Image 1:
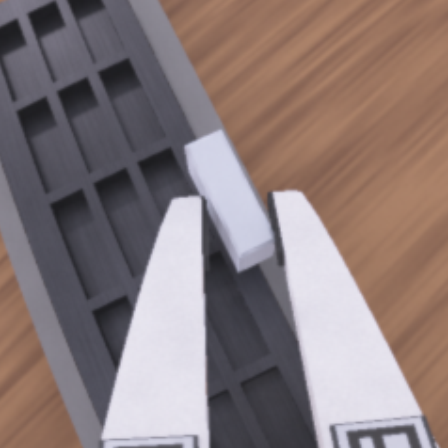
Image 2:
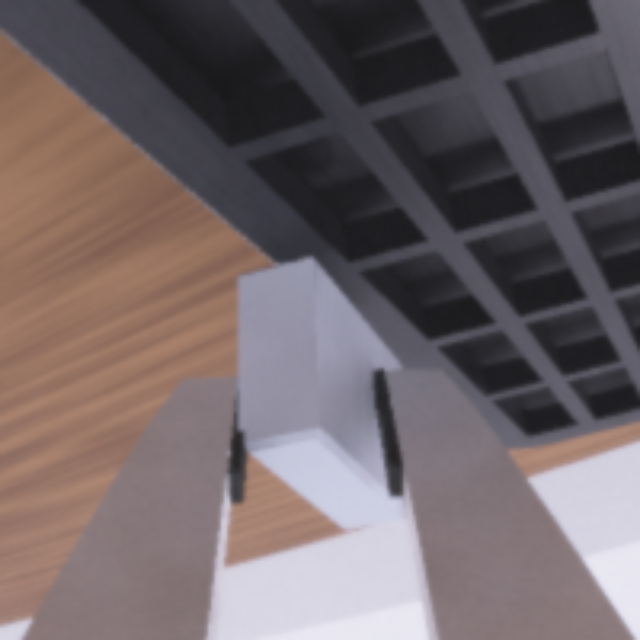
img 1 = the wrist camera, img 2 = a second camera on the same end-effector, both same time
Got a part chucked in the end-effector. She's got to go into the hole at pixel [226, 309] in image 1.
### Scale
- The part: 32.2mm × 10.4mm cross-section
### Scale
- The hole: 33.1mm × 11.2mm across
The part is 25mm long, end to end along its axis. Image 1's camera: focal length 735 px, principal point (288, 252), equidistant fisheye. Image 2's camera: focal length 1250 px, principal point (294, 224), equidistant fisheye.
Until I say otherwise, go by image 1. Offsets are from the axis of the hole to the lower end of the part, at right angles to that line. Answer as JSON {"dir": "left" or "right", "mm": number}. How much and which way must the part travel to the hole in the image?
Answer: {"dir": "left", "mm": 9.5}
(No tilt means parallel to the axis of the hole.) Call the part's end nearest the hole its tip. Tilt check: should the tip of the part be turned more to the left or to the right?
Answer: right
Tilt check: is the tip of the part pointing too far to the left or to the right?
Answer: left
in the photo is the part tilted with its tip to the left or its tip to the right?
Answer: left
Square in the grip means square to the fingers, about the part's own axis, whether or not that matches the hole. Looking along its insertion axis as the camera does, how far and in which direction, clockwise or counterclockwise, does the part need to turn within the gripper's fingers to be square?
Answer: It needs to turn 22° clockwise in the fingers.
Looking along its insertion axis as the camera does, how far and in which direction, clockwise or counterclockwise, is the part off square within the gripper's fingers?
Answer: It's 22° counterclockwise off square in the fingers.
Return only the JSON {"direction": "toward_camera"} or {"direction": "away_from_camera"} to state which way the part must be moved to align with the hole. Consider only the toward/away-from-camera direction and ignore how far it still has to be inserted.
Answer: {"direction": "toward_camera"}
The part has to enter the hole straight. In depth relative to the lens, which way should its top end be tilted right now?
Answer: Away from the lens
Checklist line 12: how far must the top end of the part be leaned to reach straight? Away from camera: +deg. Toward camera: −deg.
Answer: 9°
